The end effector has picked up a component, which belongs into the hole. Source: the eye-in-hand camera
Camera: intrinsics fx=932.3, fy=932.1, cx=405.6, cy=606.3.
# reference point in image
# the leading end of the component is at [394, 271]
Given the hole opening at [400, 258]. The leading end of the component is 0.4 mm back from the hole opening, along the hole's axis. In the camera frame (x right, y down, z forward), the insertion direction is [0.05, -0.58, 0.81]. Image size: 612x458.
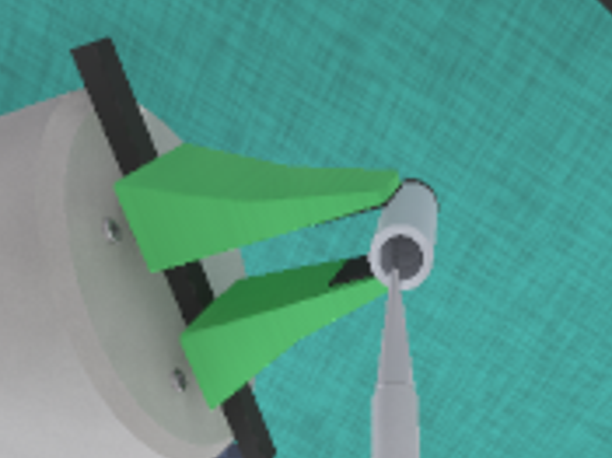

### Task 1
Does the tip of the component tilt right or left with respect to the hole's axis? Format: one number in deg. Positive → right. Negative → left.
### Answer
-8
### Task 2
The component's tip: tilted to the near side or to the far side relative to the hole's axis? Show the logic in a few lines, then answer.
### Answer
If it were straight, the component would be seen about 16° from end-on
It's seen about 34° from end-on
Its rear end leans 34 - 16 = 18° to the far side, so its tip points to the near side
Answer: near side
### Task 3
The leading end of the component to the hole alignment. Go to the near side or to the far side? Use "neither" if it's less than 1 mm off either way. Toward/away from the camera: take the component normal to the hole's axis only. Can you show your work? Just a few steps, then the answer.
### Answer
Tip at [394, 271], hole at [400, 258]
Gap along the axis ≈ 0.4 mm
Pushed straight in, it lands at [394, 270]
Its miss has a component of 13.7 px to the far side
Scale that way ≈ 5.31 px/mm
Offset = 13.7 / 5.31 = 2.6 mm
Answer: near side
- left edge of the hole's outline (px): [379, 252]
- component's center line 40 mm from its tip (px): [395, 414]
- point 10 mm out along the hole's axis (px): [397, 273]
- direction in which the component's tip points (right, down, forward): [-0.01, -0.81, 0.59]
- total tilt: 19°
